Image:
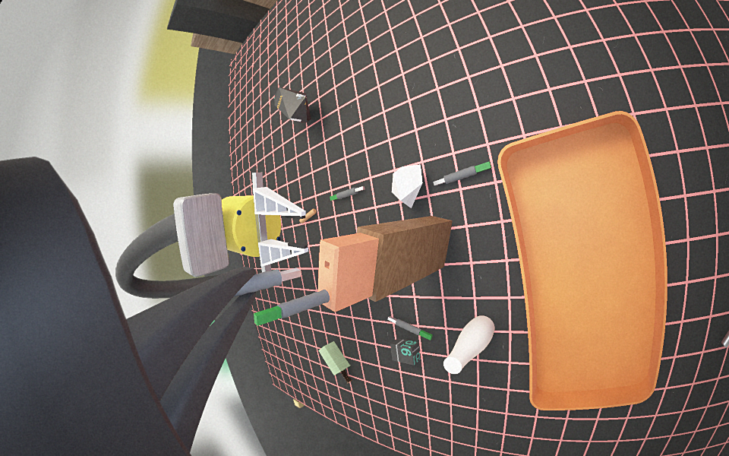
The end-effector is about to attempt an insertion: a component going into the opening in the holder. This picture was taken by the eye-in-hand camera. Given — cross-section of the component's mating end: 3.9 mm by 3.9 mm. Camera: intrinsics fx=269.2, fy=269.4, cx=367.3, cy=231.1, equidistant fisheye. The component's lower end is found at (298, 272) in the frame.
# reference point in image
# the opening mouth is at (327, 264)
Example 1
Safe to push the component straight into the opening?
Yes. It's lined up and straight, so slide it straight in.
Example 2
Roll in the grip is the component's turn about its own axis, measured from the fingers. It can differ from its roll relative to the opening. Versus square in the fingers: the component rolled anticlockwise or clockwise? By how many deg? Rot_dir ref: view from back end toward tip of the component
Unclear from this view: probably between 16° clockwise and 42° anticlockwise. A closer look or another angle would help.
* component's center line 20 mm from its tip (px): (266, 280)
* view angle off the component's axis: 58°
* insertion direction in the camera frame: [0.65, -0.11, 0.75]
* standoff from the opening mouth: 21 mm
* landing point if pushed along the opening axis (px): (327, 264)
